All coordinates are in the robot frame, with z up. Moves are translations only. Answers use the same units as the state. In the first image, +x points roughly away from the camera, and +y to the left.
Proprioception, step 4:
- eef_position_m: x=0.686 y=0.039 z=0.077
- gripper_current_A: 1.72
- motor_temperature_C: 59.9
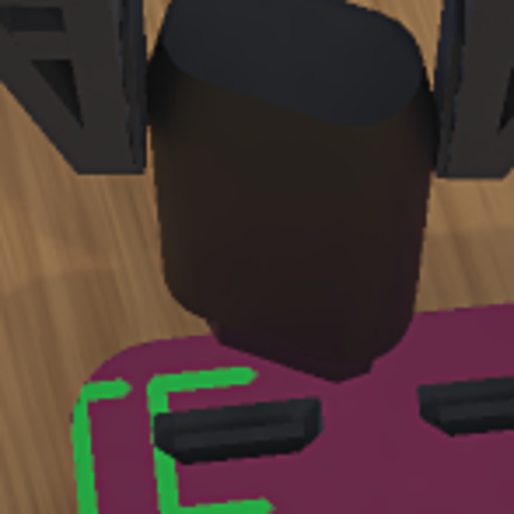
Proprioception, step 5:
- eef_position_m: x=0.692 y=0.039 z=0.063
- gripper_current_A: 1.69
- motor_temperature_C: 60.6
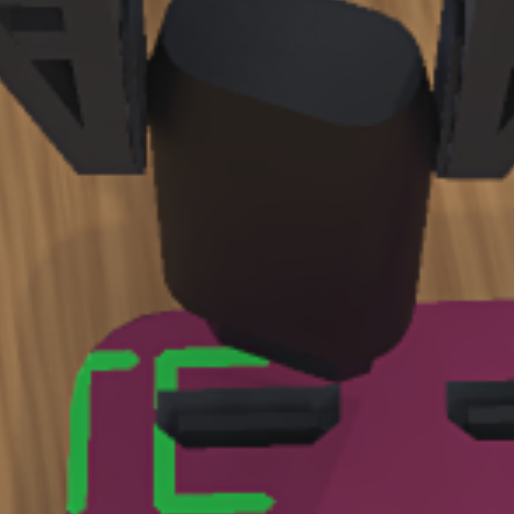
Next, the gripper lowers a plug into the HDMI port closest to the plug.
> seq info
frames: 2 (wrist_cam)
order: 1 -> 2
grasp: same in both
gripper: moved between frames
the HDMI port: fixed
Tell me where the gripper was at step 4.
x=0.686 y=0.039 z=0.077

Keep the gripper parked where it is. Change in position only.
x=0.000 y=0.000 z=0.000
